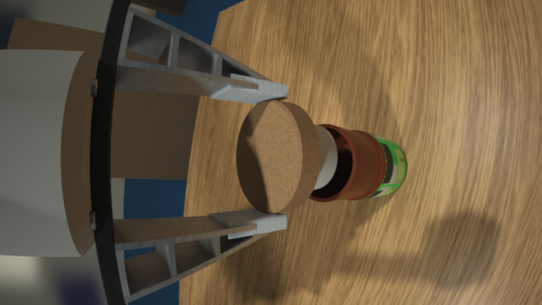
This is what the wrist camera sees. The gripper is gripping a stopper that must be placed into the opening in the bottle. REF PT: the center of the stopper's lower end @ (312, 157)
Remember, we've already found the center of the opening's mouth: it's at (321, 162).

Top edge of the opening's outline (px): (324, 127)
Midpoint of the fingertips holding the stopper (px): (274, 156)
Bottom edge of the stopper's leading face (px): (311, 188)
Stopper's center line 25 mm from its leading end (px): (269, 156)
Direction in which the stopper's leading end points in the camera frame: [0.81, 0.02, 0.58]
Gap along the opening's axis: 3.4 mm
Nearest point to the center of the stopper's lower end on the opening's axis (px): (317, 162)
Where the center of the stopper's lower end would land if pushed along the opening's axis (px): (316, 157)
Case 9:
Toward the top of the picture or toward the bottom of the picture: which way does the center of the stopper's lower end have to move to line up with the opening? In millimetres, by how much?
Down, 2.4 mm
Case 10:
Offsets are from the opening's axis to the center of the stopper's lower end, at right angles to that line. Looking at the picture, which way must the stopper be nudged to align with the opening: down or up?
Down
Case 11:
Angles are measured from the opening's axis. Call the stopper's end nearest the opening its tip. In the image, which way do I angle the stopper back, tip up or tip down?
Tip down
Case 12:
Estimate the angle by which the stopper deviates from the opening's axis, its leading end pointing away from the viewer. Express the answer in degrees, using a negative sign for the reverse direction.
-8
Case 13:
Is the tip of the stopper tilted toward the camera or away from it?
toward
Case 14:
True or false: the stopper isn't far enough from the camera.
False
